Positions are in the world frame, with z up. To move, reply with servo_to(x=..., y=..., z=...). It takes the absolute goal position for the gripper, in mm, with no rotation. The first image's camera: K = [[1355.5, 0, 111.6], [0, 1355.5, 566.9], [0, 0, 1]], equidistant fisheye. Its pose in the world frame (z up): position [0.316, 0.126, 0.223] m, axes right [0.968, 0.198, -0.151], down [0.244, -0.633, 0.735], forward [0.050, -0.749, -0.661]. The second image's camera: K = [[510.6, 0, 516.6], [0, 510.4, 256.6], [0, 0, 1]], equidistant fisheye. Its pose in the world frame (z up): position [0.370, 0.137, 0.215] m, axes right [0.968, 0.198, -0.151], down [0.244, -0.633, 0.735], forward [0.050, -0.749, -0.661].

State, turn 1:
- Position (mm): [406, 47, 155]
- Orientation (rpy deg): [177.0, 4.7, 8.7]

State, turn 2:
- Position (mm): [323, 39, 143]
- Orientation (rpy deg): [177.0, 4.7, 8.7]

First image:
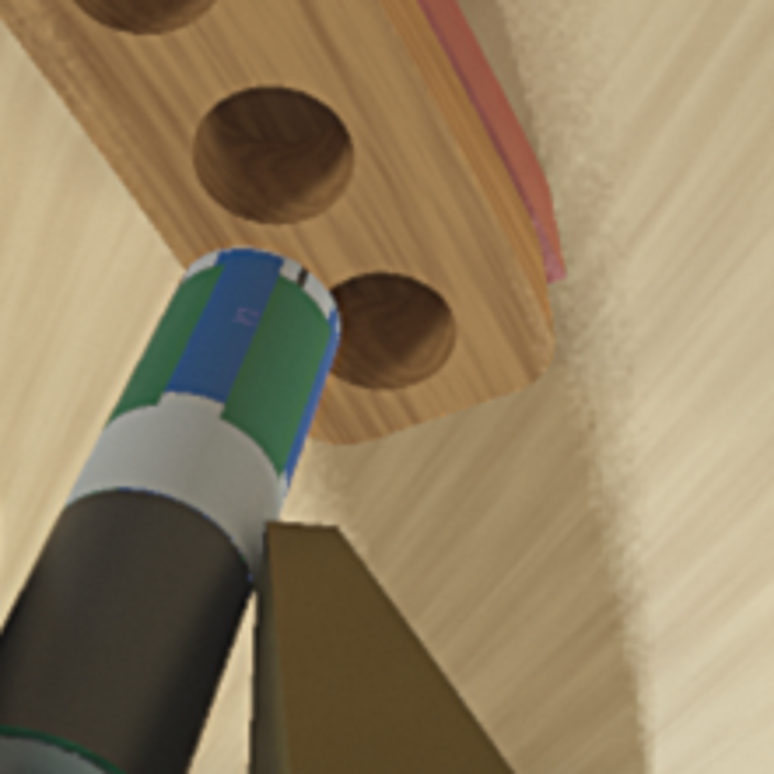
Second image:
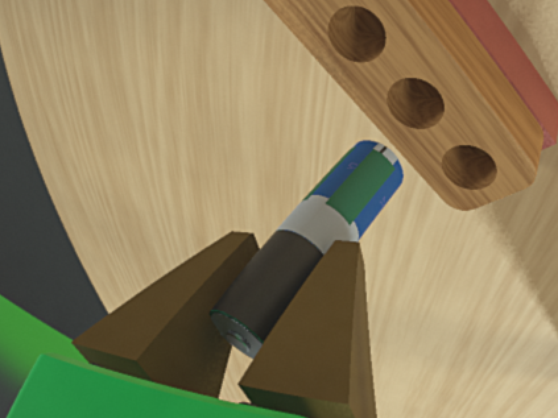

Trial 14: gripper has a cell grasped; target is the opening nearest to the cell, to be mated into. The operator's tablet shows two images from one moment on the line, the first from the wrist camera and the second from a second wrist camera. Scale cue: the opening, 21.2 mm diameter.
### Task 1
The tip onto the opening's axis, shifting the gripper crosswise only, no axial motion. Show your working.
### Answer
Now at [323, 39, 143]
Move by [0, -2, 0]
x: 323 + 0 = 323
y: 39 - 2 = 37
z: 143 + 0 = 143
Answer: servo_to(x=323, y=37, z=143)
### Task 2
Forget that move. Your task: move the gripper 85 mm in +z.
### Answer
servo_to(x=323, y=39, z=228)
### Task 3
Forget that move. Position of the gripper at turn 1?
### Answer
[406, 47, 155]
